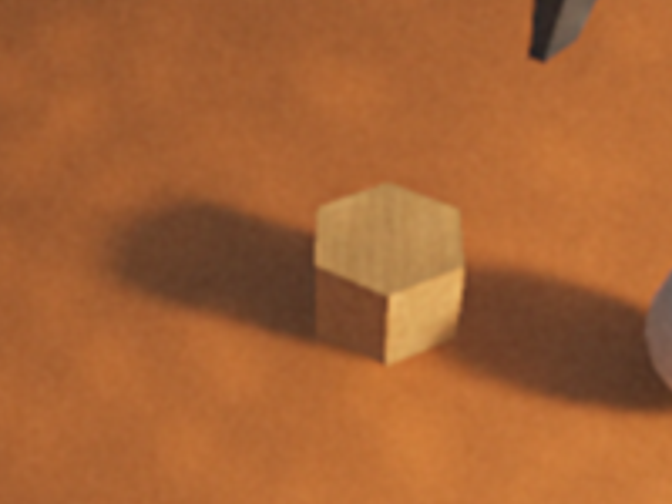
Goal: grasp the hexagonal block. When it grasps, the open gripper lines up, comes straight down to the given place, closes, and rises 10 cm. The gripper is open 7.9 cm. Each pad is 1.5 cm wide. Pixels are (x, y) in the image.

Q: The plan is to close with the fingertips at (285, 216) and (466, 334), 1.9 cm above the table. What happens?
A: It's held firmly, and lifts cleanly.
